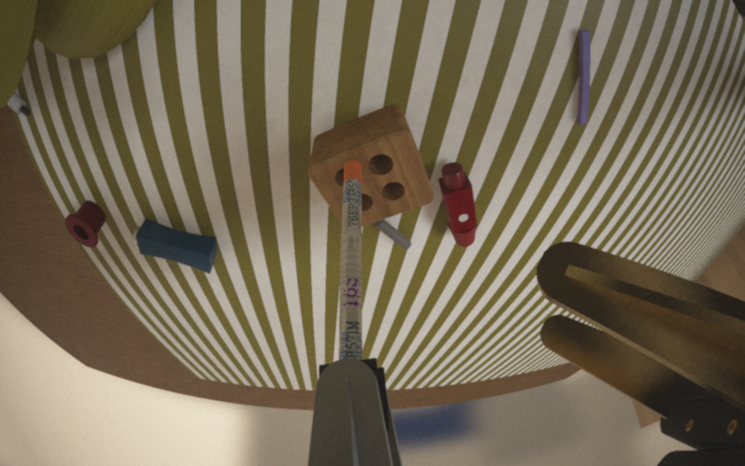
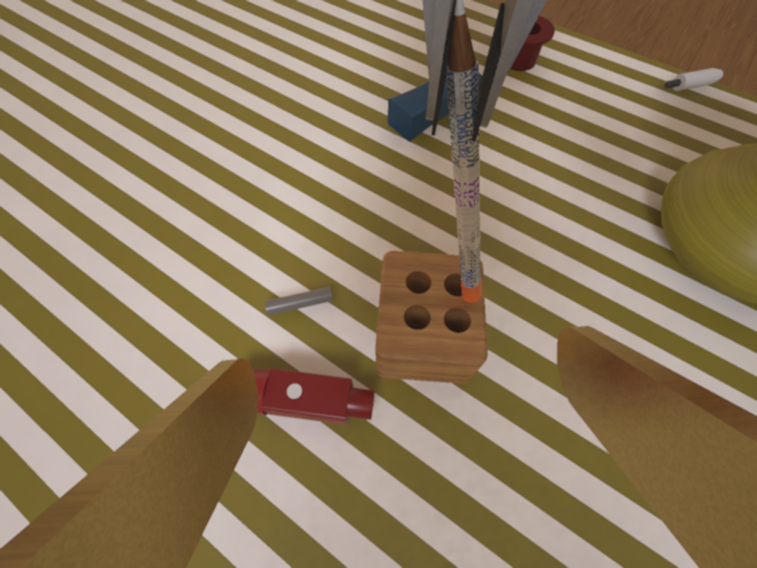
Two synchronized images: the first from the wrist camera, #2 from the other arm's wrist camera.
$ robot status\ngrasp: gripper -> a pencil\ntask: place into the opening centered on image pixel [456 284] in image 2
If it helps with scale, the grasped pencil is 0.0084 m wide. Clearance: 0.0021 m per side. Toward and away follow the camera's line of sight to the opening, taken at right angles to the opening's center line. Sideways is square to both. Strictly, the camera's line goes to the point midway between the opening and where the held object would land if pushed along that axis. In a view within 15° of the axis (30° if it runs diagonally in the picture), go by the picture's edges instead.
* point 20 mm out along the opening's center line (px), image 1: [347, 203]
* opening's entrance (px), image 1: [347, 177]
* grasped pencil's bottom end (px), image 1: [353, 164]
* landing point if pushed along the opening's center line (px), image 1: [353, 163]
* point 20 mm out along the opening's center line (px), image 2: [465, 263]
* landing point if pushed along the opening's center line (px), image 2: [470, 297]
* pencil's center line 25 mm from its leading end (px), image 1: [352, 207]
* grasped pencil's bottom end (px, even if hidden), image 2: [471, 296]

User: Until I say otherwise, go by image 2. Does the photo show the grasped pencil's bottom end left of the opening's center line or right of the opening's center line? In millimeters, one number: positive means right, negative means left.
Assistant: 8.4

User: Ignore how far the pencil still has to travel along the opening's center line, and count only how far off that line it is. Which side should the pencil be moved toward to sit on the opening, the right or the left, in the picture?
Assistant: left
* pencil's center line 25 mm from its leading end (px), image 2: [470, 262]

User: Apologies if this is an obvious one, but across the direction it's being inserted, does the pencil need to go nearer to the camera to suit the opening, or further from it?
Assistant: further

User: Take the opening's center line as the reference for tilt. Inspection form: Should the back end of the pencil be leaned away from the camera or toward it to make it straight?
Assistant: The back end should be leaned 2.8° toward the camera.

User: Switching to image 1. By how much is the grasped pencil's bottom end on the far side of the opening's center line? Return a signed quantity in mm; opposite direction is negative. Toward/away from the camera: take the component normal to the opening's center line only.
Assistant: -8.5

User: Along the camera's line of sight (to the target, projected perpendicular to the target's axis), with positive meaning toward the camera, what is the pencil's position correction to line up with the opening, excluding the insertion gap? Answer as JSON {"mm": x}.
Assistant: {"mm": -8.5}
